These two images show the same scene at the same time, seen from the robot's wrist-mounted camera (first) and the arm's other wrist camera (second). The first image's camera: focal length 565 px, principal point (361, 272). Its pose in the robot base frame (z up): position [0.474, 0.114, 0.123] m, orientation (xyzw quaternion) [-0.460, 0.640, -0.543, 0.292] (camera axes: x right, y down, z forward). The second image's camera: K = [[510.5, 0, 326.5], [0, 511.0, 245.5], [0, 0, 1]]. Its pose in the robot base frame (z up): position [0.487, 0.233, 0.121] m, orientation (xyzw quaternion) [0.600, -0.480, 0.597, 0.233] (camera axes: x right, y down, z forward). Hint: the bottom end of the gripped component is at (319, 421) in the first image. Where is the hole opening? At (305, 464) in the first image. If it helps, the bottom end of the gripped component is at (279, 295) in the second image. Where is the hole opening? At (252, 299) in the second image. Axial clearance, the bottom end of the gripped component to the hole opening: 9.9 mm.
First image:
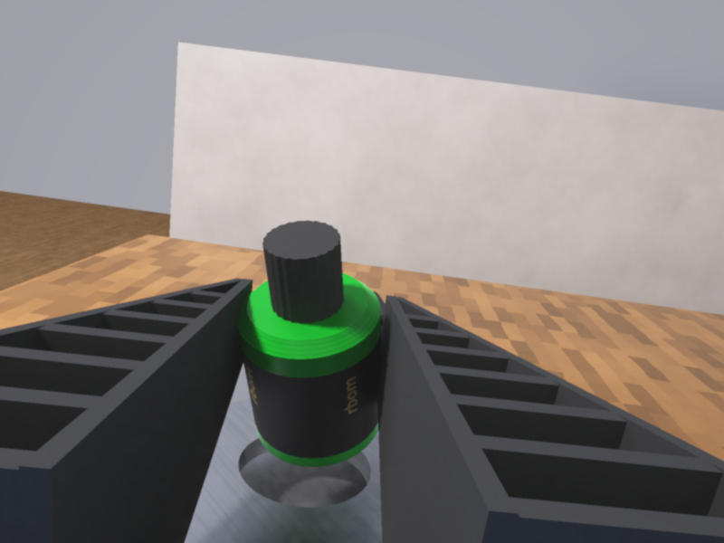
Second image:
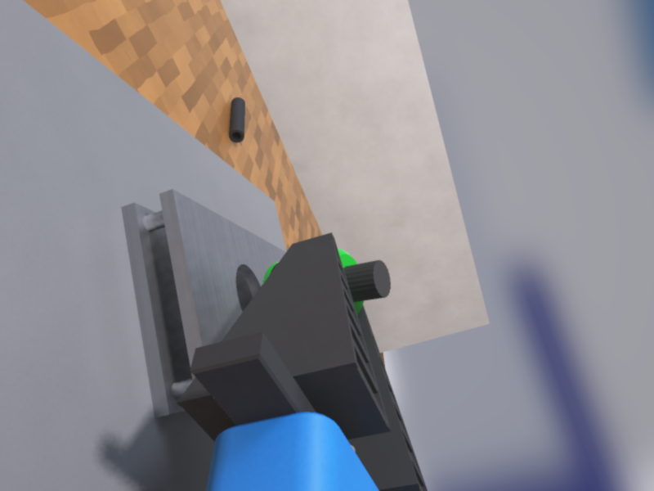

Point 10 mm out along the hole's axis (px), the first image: (310, 419)
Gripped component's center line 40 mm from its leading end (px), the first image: (302, 245)
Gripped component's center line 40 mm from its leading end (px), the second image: (378, 279)
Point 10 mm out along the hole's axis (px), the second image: (278, 291)
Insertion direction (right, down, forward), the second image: [-0.94, 0.29, 0.18]
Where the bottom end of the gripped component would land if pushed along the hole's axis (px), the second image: (254, 303)
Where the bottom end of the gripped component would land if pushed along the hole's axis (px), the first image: (314, 466)
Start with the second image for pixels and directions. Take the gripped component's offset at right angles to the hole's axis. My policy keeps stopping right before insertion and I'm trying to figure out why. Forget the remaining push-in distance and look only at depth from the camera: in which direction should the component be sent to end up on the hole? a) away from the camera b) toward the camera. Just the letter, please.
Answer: b
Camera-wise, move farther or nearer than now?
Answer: Nearer
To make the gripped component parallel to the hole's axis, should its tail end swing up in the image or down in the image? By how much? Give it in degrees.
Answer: Up, 6 deg
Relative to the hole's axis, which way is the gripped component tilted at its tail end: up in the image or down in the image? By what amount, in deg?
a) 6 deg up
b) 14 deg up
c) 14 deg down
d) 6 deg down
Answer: d
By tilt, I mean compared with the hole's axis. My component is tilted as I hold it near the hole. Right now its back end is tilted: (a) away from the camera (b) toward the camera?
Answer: b
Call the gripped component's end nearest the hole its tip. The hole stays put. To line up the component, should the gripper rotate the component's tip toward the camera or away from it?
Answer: Rotate the tip 20° toward the camera.
